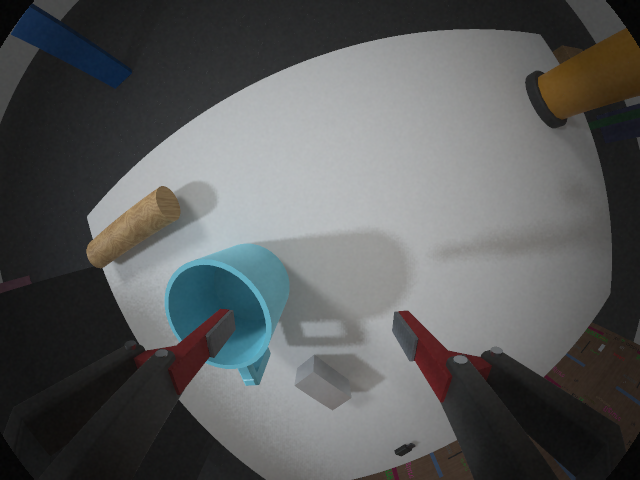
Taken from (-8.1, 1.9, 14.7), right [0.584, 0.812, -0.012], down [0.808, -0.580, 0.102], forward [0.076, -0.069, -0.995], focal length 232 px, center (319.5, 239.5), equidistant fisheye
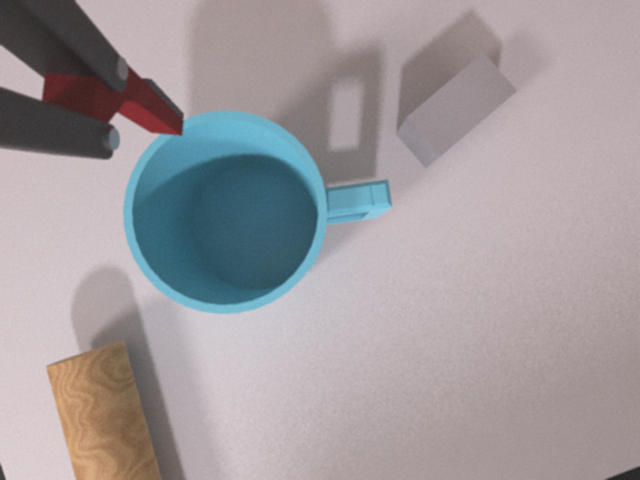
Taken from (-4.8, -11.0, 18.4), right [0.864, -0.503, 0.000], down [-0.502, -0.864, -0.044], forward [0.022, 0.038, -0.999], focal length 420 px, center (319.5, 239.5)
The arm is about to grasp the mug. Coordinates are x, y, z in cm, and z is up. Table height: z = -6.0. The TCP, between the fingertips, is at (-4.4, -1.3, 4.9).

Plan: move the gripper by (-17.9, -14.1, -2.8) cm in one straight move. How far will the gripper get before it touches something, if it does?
All the way
